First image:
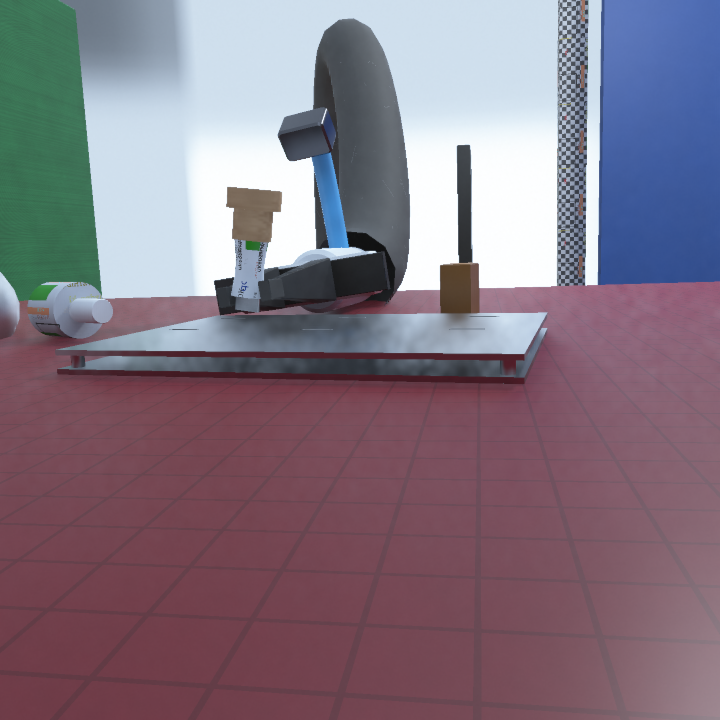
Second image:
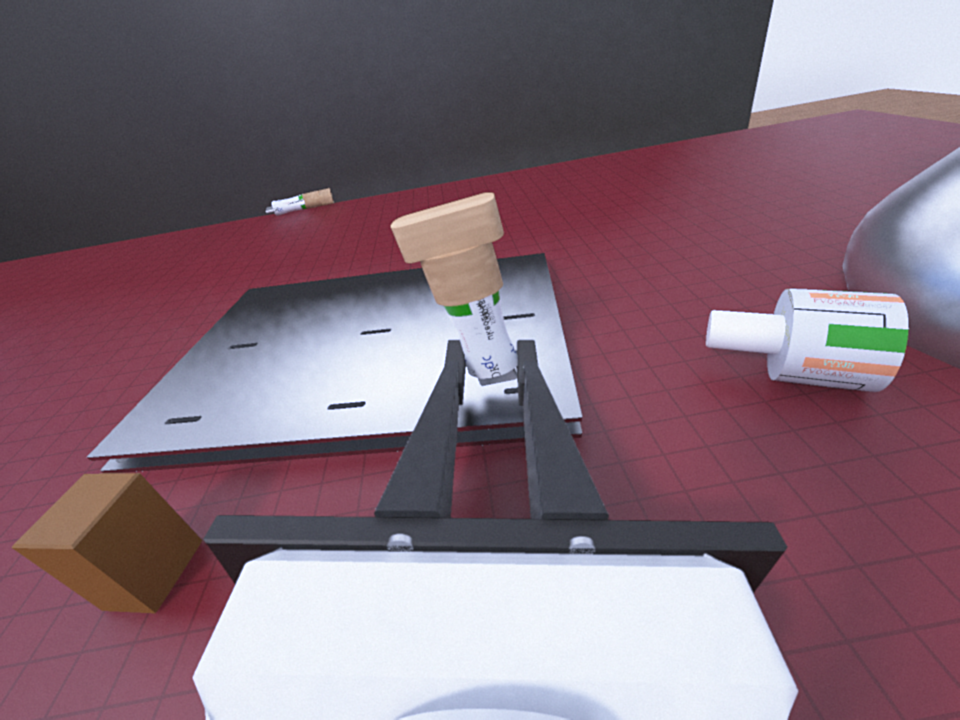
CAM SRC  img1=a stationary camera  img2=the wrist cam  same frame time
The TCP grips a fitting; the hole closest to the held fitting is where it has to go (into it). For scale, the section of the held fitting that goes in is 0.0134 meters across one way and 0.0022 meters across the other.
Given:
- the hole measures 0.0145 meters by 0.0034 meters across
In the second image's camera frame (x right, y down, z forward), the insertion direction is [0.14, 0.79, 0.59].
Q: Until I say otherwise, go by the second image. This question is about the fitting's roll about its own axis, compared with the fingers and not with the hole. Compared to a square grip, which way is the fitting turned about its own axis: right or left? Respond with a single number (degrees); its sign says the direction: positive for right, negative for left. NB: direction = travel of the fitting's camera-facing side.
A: 0
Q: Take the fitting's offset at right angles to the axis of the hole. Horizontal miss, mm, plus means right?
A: -8 mm
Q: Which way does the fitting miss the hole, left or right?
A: left
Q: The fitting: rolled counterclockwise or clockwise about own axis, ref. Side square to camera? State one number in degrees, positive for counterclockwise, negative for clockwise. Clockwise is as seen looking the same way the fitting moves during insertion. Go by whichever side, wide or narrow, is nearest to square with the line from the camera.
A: -11
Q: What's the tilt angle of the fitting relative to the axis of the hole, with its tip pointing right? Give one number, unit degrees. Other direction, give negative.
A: 8
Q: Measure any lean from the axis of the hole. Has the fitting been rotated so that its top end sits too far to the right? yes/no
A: no
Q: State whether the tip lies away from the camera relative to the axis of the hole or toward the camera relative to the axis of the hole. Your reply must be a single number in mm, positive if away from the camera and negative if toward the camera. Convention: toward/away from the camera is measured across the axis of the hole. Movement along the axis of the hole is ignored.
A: 2
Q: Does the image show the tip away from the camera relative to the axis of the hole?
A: Yes
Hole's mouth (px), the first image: [233, 318]
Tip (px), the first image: [247, 310]
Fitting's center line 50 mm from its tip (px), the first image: [253, 211]
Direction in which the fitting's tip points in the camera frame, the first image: [-0.09, 0.98, 0.19]
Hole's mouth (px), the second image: [524, 389]
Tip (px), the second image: [498, 381]
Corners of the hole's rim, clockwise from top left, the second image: [503, 388], [545, 384], [546, 391], [503, 394]
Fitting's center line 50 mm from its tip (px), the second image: [454, 247]
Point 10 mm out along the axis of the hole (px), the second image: [522, 366]
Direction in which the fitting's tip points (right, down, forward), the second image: [0.27, 0.77, 0.57]
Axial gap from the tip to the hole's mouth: 4 mm
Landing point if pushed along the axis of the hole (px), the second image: [500, 389]
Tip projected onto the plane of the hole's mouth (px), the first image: [247, 318]
